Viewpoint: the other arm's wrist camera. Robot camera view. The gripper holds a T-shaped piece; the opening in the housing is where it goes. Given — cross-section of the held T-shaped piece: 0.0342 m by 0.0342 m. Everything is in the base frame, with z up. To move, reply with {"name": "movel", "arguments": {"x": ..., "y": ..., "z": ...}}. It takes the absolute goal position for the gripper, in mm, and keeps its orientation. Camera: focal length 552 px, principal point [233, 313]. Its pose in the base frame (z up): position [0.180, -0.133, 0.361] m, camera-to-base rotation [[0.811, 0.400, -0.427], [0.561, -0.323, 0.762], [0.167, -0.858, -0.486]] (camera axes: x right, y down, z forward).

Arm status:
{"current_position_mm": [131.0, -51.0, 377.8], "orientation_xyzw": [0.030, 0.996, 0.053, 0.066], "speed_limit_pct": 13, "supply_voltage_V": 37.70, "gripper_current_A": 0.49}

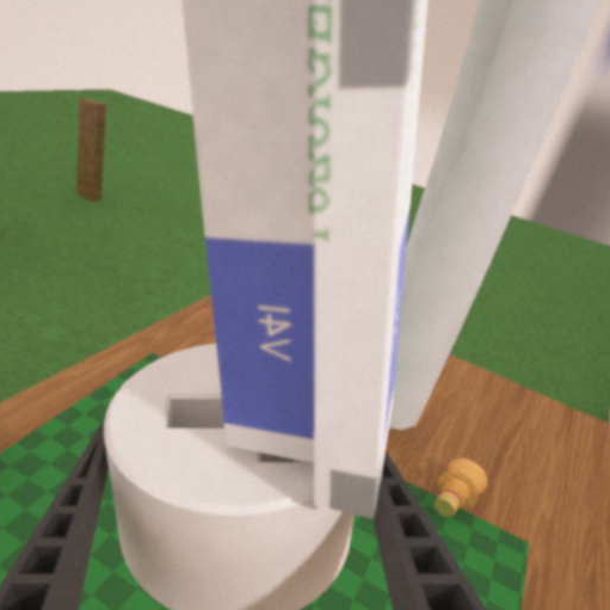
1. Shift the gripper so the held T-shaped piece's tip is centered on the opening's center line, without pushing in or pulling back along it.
{"name": "movel", "arguments": {"x": 110.0, "y": -47.6, "z": 375.0}}
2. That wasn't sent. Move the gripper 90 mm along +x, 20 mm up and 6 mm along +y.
{"name": "movel", "arguments": {"x": 221.0, "y": -45.0, "z": 397.8}}
